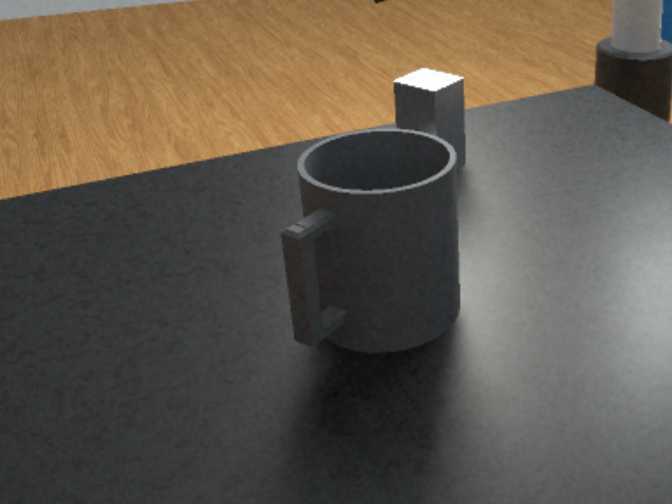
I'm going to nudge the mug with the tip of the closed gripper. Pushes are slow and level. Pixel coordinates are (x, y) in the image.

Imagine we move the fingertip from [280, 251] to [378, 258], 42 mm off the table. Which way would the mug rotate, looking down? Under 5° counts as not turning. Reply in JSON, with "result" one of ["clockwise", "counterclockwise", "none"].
{"result": "counterclockwise"}
